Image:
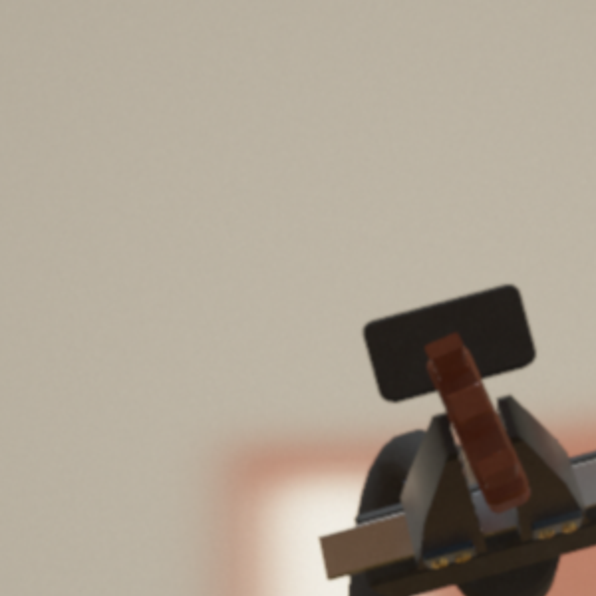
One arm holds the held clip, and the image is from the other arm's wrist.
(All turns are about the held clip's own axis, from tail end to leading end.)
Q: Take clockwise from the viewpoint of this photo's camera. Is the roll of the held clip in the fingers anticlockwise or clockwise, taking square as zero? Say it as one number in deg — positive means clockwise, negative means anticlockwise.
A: -8

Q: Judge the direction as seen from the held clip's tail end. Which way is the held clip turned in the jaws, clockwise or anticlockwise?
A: clockwise

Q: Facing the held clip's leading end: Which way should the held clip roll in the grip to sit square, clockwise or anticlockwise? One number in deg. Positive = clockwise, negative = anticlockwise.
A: 8
